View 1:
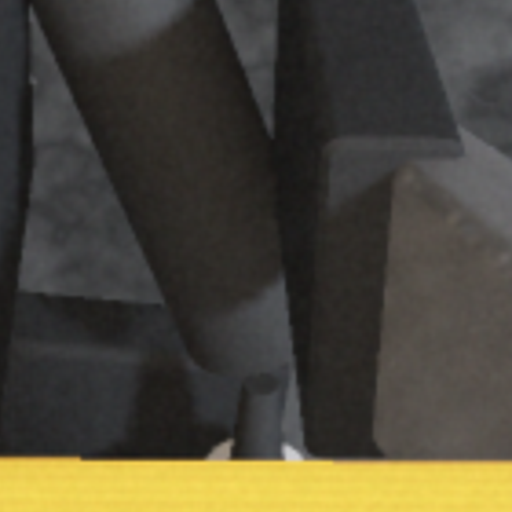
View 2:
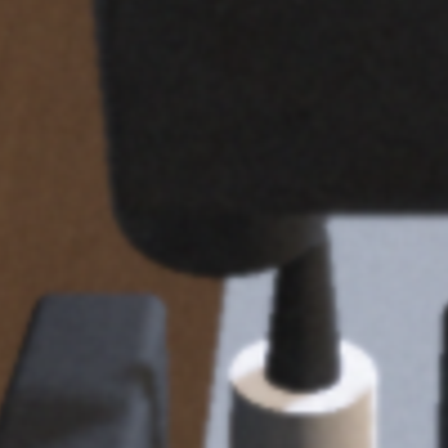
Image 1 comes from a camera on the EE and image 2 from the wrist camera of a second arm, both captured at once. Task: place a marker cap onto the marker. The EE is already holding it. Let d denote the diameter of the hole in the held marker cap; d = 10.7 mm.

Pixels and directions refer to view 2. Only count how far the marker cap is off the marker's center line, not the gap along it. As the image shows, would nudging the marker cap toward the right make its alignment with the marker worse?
No
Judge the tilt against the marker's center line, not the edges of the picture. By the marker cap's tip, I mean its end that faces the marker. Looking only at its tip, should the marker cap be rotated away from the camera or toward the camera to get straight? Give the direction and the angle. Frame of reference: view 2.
Toward the camera, 21°
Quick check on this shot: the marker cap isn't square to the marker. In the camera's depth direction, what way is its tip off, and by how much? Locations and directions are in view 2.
Away from the camera, 21°
